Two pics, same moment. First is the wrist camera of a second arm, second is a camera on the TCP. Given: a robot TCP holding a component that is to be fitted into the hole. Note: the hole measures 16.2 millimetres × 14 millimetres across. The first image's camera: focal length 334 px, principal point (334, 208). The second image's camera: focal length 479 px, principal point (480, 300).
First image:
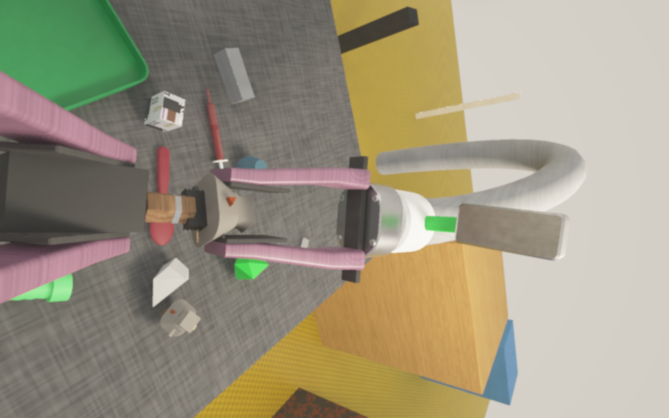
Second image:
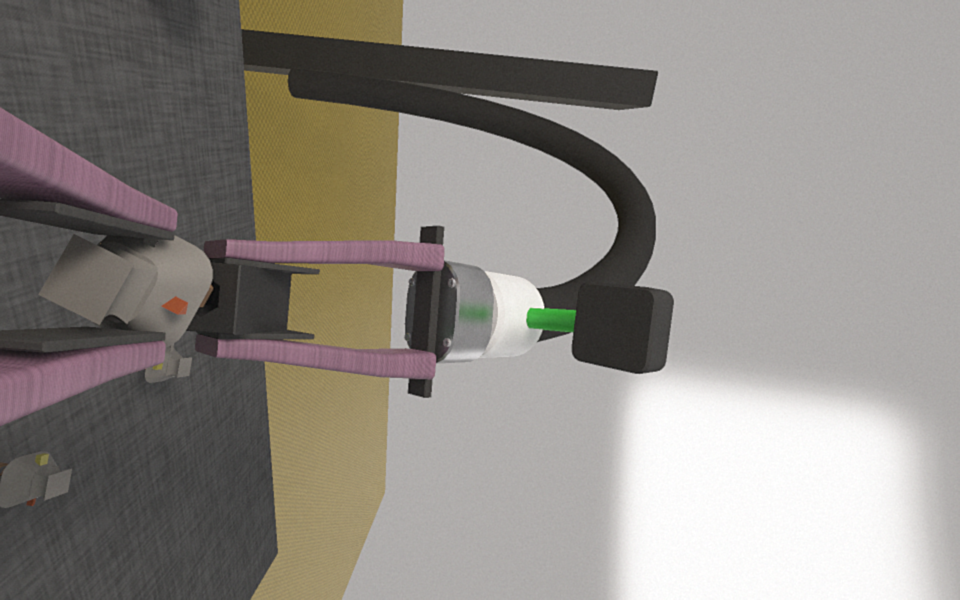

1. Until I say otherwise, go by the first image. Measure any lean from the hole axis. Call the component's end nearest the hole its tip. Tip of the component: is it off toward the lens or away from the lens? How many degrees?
Away from the lens, 7.8°
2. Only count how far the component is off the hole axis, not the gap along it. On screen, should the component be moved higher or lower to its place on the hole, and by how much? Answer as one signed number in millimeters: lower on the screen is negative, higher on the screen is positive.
+2 mm
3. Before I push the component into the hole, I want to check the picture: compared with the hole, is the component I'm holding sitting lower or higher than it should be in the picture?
lower
